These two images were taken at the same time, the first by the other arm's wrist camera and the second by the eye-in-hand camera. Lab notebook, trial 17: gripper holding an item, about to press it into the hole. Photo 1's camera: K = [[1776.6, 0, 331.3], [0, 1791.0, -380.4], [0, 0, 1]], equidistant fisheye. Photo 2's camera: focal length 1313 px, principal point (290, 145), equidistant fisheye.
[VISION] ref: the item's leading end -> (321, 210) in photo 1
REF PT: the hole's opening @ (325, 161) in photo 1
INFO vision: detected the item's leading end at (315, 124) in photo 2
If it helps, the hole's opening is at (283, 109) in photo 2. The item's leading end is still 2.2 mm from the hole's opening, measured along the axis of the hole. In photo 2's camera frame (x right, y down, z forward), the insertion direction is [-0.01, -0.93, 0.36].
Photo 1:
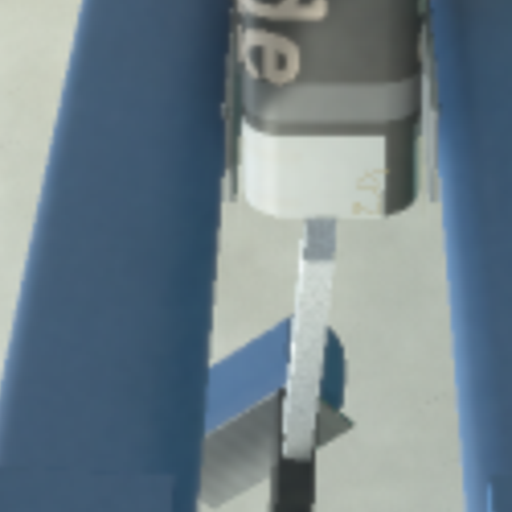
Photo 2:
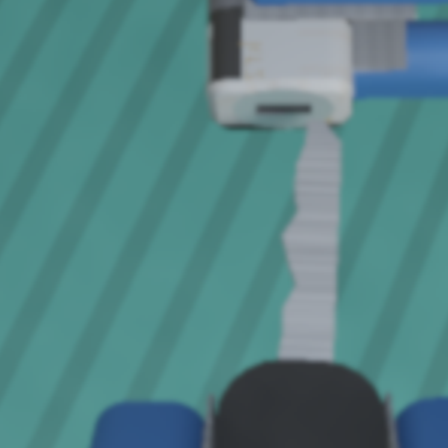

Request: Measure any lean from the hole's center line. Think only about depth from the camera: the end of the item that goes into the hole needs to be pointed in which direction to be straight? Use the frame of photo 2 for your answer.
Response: Toward the camera

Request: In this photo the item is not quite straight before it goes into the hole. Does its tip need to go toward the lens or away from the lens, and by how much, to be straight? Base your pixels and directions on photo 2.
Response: Toward the lens, 5°

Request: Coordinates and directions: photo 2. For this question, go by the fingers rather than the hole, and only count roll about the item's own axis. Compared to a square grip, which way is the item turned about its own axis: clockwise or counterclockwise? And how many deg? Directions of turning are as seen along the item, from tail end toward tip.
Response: 0 deg

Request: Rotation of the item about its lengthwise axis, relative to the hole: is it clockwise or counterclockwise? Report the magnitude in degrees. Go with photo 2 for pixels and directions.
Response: 0 deg

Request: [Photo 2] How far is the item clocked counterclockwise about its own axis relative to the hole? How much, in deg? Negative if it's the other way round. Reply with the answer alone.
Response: 0

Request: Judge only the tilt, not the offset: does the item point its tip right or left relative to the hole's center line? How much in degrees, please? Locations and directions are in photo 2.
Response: 3 deg right

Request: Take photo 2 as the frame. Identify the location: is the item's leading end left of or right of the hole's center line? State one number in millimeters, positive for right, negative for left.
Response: 3.8

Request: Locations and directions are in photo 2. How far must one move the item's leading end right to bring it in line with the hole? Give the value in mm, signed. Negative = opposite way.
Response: -3.8
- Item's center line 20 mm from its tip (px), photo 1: (304, 365)
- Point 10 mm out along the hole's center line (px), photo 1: (325, 249)
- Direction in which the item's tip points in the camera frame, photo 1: [0.08, -0.90, -0.42]
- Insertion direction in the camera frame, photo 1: [0.00, -0.93, -0.36]
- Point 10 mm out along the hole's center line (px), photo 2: (284, 187)
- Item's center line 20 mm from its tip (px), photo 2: (308, 281)
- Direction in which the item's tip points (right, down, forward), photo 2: [0.05, -0.90, 0.43]
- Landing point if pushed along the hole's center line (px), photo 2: (315, 107)
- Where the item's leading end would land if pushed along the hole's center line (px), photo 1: (321, 190)
